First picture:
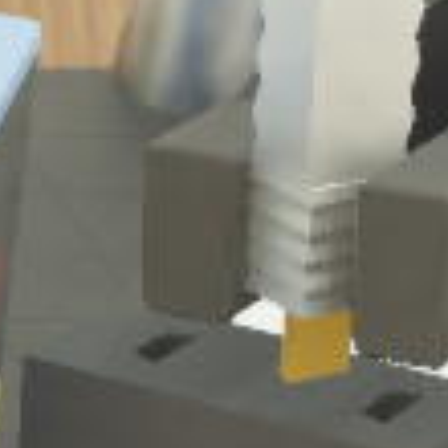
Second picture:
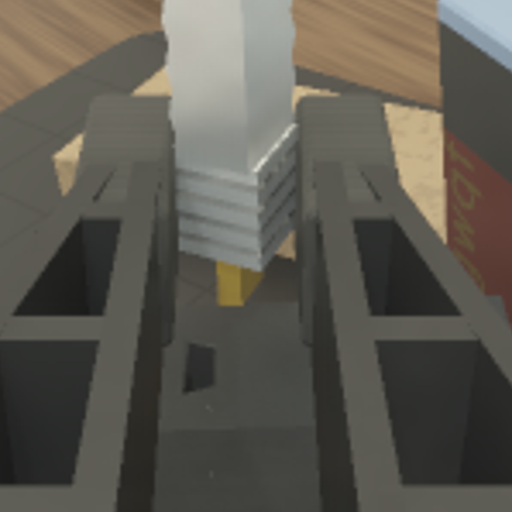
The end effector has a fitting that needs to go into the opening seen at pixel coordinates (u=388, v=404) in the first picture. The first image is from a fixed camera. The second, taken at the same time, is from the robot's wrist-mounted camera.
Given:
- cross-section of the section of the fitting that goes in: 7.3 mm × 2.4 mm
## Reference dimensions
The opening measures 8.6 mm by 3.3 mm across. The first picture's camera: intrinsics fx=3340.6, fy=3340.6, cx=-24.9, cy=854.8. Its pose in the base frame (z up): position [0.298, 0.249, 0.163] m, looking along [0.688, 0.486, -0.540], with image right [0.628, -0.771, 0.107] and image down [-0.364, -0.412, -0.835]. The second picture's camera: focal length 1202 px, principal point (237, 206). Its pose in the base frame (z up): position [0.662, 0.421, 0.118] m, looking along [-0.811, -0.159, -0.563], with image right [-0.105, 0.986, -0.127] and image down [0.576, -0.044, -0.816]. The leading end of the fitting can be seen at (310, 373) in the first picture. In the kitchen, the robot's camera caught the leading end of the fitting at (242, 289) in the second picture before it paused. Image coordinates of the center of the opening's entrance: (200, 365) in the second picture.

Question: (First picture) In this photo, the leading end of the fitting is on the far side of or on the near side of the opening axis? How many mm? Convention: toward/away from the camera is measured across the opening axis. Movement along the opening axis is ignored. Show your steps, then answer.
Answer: The first picture: tip at (310, 373), opening at (388, 404)
The second picture: tip at (242, 289), opening at (200, 365)
Let g be the gap along the axis, d the offset away from the first picture's camera, and s the offset to the right in the first picture
s ≈ -7.7 mm
In the first picture it looks 2.3 mm out along the axis: 0.93 g + 0.37 d = 2.3
In the second picture it looks 8.2 mm out along the axis: 0.74 g - 0.62 d - 0.24 s = 8.2
Solving: g = 4.4 mm, d = -4.9 mm
Answer: 4.9 mm to the near side
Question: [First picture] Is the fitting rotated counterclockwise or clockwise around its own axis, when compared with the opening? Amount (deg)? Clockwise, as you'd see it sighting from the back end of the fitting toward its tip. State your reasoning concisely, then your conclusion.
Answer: Across its tip, its midline runs from (280, 379) to (339, 367)
Matched to the opening, that would run from (293, 384) to (327, 362)
So it's rolled about 26° clockwise
Answer: 26° clockwise
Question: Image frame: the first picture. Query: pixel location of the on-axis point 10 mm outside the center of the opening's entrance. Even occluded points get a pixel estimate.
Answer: (397, 307)
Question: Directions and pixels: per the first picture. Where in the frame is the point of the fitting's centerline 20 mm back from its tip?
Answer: (327, 171)
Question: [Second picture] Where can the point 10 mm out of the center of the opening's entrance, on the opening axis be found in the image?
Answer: (195, 295)
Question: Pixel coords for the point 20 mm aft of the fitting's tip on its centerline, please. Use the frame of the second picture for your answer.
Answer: (236, 141)
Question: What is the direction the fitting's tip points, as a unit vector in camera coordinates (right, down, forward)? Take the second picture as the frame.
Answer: [0.04, 0.82, 0.57]
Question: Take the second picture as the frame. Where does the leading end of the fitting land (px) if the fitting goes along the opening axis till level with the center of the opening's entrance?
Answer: (244, 319)
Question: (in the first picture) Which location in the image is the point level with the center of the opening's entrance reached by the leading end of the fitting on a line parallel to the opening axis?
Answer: (306, 416)
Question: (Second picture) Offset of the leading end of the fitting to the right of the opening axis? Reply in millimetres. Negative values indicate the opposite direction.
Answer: 5.3
